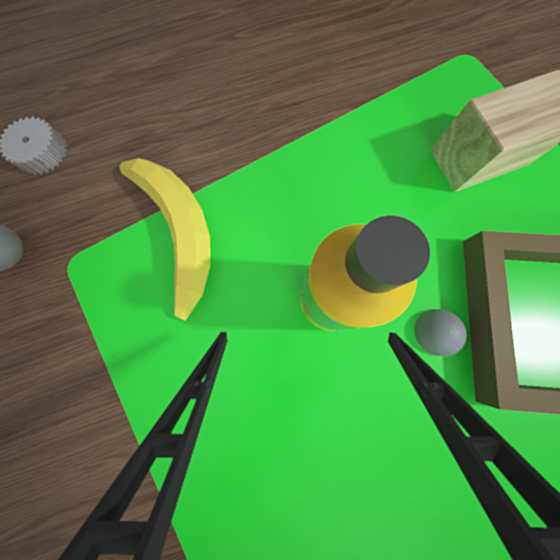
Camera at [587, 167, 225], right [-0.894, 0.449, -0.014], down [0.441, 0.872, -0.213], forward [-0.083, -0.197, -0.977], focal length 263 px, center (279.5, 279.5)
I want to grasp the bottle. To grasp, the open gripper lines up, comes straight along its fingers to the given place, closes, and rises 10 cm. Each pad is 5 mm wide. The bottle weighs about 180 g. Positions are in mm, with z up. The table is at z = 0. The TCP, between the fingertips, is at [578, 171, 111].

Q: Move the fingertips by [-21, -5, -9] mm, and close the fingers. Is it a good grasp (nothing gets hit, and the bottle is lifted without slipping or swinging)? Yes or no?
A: No

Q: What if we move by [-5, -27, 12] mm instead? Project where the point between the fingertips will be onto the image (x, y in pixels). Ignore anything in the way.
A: [290, 269]

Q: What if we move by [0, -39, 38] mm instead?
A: [259, 222]
